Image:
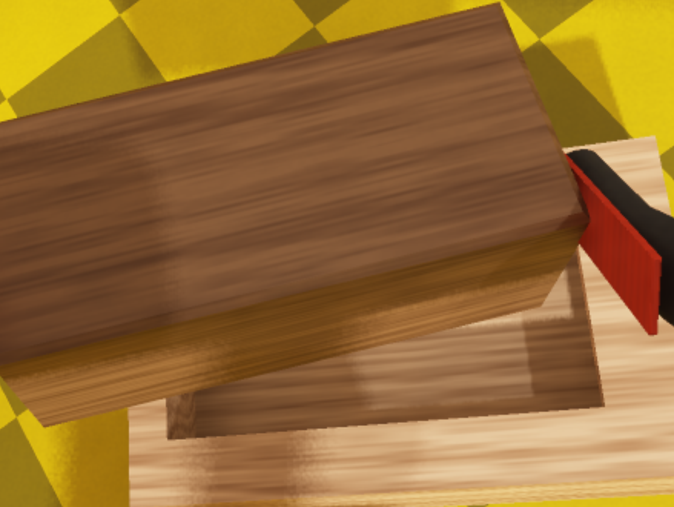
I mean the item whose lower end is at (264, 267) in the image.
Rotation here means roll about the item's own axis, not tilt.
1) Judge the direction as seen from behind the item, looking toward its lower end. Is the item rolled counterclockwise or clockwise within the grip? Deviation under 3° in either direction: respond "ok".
counterclockwise
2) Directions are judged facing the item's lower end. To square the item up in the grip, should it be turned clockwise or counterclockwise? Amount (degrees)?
counterclockwise, 12°
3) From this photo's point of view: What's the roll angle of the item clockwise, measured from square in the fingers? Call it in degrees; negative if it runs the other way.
-12
